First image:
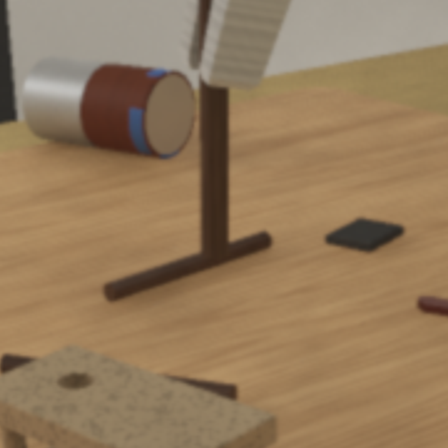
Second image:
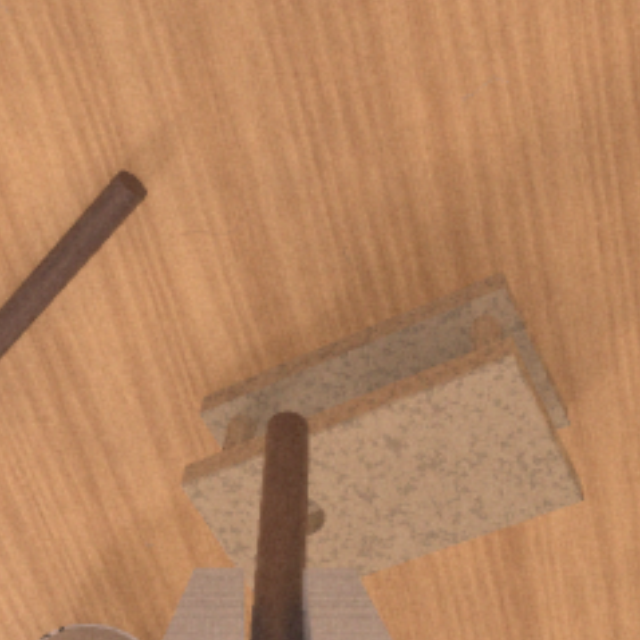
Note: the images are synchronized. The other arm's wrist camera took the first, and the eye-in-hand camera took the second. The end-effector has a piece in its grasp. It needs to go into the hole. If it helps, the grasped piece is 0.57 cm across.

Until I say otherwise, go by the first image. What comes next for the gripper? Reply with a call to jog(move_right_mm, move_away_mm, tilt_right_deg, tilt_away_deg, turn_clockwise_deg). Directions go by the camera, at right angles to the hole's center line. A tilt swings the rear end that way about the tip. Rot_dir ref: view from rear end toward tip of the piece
jog(-29.2, -9.4, -1, 3, 0)
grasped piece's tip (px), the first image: (215, 253)
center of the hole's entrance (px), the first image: (75, 381)
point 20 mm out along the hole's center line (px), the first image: (68, 288)
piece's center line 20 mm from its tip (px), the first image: (214, 157)
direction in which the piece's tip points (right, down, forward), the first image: [0.04, 0.89, 0.46]
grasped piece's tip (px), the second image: (287, 429)
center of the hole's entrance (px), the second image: (300, 516)
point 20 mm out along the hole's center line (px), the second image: (290, 598)
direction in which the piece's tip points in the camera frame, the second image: [0.05, -0.56, 0.83]
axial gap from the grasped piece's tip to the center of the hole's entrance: 22.1 mm
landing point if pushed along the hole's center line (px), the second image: (300, 346)
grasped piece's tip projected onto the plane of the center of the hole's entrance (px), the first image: (218, 354)
